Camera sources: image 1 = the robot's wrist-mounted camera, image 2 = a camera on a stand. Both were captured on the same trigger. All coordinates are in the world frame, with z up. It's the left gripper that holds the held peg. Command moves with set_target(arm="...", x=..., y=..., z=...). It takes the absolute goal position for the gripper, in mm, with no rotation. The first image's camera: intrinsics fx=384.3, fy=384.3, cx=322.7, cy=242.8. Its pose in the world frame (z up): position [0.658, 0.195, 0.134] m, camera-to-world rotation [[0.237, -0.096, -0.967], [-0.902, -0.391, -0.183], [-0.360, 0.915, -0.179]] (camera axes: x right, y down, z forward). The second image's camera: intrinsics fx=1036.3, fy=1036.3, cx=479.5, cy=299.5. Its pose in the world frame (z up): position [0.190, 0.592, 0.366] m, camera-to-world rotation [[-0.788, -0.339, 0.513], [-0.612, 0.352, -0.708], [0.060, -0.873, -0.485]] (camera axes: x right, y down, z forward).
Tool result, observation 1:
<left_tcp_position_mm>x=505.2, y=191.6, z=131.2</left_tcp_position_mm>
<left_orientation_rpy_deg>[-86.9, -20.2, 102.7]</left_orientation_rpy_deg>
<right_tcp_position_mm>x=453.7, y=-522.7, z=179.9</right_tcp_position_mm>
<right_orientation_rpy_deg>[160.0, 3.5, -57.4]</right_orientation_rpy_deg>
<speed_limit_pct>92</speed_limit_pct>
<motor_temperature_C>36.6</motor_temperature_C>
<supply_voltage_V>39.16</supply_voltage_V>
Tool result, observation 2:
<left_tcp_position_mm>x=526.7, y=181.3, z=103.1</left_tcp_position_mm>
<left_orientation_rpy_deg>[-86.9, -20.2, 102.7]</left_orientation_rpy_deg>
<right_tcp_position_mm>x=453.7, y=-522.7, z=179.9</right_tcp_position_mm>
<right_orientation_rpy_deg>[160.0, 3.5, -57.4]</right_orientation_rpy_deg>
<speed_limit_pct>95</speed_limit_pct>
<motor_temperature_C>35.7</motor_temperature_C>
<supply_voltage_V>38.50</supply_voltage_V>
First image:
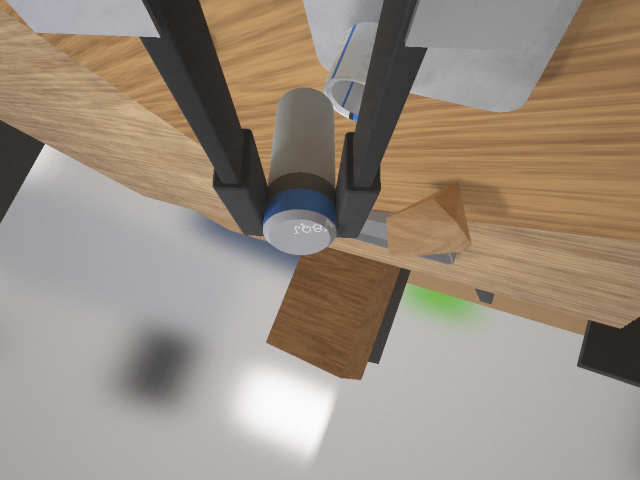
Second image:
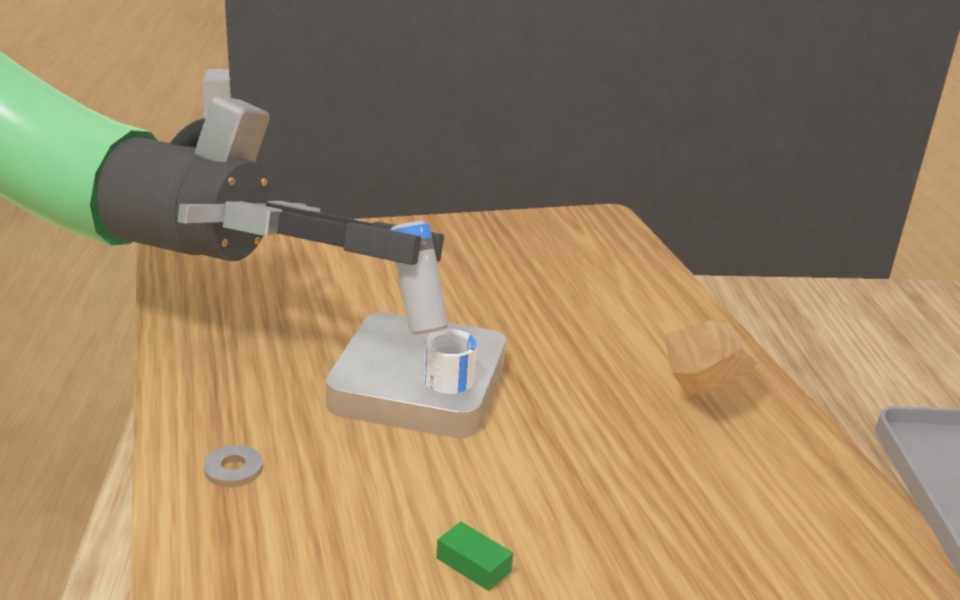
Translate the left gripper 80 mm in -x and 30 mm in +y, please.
set_target(arm="left", x=446.7, y=211.3, z=103.1)

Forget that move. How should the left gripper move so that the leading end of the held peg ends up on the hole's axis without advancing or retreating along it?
set_target(arm="left", x=525.0, y=163.1, z=103.1)
